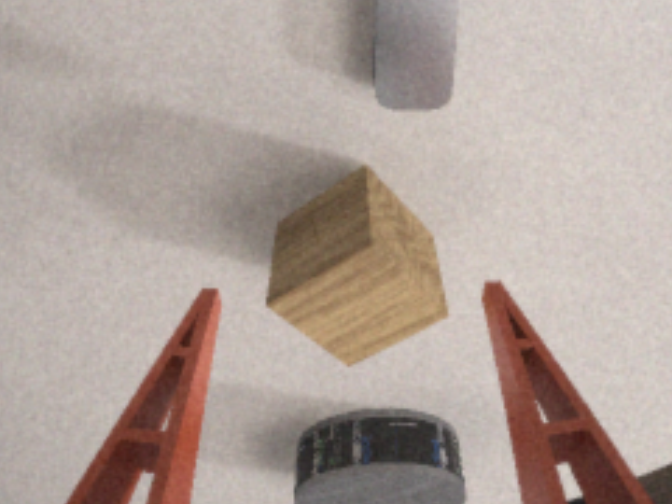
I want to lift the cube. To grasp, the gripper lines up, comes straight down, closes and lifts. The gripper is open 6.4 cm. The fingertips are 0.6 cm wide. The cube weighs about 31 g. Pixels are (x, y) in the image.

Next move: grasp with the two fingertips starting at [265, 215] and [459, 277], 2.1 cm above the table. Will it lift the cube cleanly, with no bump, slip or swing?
Yes.
